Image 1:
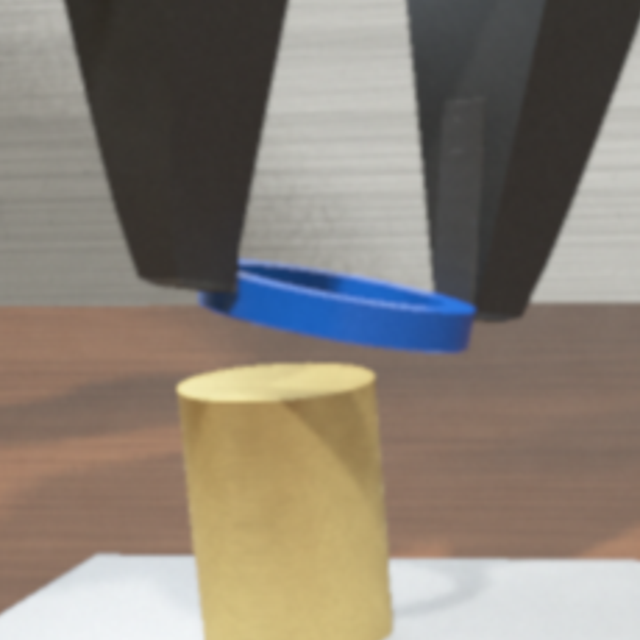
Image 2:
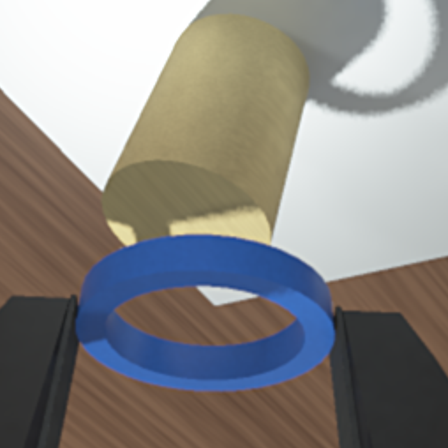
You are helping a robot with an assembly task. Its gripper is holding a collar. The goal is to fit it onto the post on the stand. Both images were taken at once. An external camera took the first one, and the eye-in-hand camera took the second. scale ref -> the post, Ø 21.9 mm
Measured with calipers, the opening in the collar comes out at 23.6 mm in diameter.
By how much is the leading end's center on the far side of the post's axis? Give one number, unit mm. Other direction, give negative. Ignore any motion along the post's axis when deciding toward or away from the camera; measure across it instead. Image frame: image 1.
-2.5
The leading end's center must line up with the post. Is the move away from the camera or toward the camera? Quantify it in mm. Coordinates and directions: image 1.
Away, 2.5 mm
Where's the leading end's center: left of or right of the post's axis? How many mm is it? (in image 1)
Right, 6.9 mm
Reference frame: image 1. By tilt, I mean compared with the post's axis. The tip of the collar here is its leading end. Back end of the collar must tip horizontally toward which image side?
Left
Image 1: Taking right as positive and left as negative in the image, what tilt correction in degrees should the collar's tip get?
13.5°
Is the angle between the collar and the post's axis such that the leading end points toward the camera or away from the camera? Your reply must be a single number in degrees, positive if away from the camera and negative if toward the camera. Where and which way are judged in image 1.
-2.6
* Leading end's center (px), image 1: (334, 325)
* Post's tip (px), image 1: (276, 381)
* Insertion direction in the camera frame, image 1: [0.03, 0.96, 0.28]
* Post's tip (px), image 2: (184, 222)
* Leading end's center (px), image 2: (206, 301)
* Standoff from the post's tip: 6.4 mm
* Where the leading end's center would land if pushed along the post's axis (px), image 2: (218, 259)
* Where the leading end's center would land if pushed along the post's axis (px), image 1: (339, 381)
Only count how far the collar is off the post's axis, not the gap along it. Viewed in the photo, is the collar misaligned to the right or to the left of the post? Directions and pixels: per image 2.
Right
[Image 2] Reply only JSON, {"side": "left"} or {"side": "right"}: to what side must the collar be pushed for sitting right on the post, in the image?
{"side": "left"}
